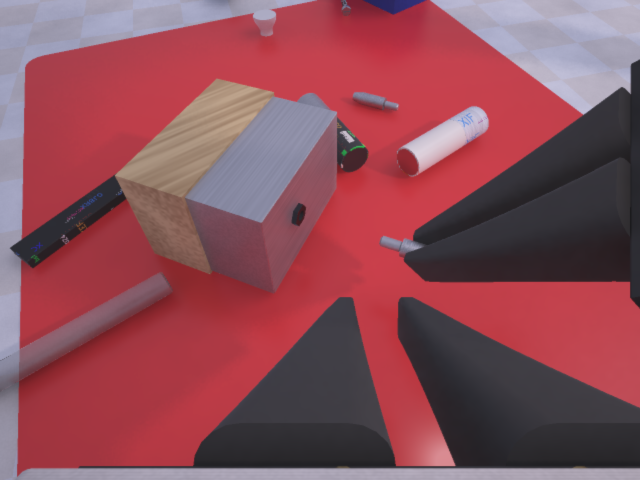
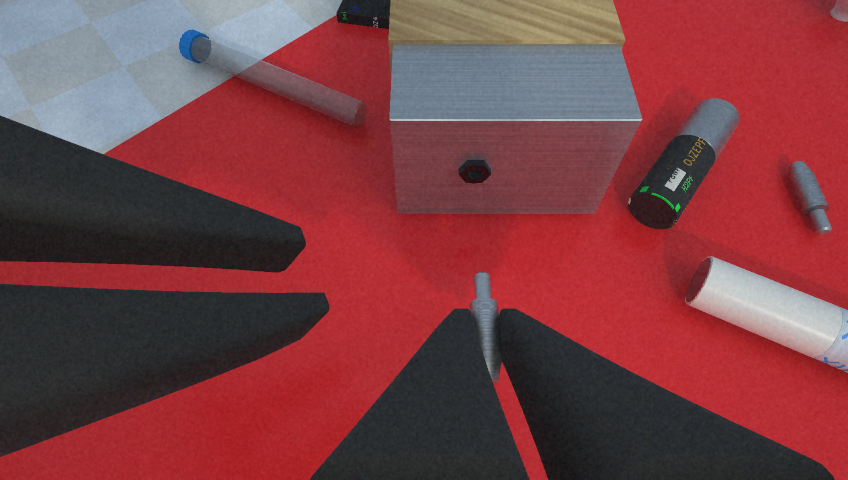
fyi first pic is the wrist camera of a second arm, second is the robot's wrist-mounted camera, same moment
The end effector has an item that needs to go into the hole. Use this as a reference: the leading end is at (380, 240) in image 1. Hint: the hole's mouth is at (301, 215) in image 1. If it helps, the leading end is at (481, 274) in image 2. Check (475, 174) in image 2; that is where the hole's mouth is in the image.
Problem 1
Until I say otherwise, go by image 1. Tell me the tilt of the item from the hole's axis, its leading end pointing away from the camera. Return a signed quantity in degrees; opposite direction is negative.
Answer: 0
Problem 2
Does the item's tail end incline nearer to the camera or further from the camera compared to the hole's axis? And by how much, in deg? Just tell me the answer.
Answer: 0°
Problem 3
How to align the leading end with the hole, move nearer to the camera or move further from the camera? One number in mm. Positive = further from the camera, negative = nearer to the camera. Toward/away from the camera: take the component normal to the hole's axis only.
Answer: 0.0
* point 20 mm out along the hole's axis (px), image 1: (336, 226)
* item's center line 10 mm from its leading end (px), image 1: (399, 246)
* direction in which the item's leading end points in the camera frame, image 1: [-0.92, -0.30, 0.27]
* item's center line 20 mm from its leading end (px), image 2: (485, 329)
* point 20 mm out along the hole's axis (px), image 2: (477, 217)
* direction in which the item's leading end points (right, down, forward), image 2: [0.00, -0.85, 0.52]
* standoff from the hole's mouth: 43.5 mm
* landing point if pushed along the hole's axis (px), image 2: (475, 174)
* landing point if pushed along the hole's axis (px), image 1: (301, 215)
